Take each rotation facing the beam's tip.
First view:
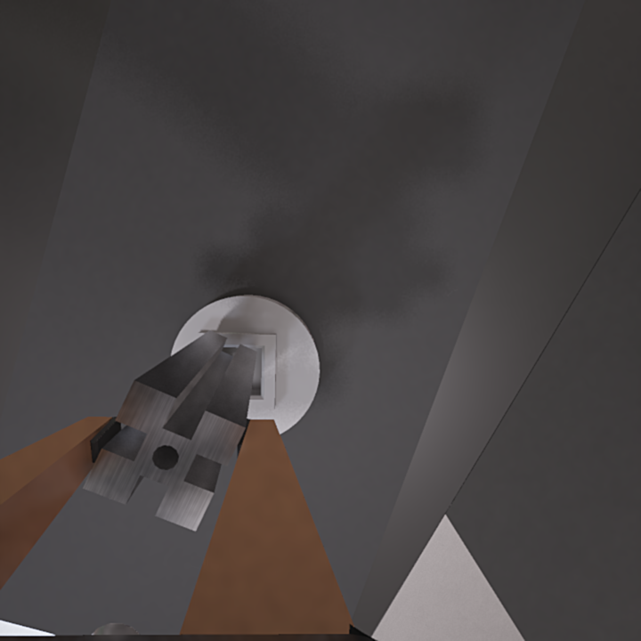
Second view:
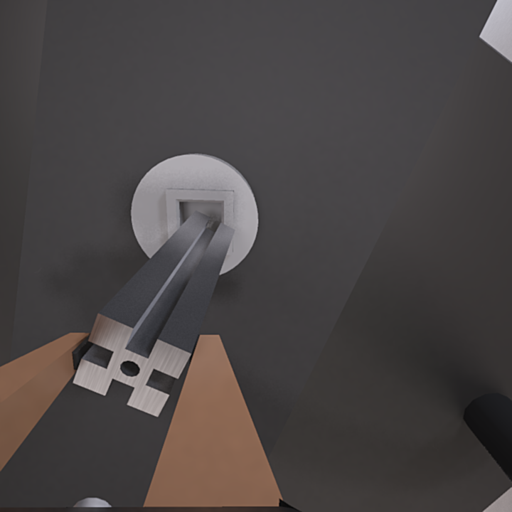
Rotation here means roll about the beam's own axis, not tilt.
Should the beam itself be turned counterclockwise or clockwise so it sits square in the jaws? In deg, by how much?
24.5° clockwise
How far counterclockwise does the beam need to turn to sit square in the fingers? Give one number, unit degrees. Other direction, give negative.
-24.5
